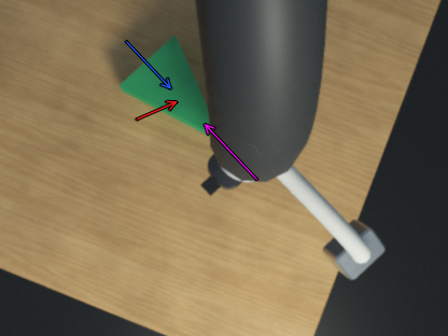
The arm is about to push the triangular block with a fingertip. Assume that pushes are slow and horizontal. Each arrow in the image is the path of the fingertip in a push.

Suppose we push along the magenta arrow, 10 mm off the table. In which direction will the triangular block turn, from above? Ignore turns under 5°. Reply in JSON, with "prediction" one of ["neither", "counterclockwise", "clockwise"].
{"prediction": "neither"}
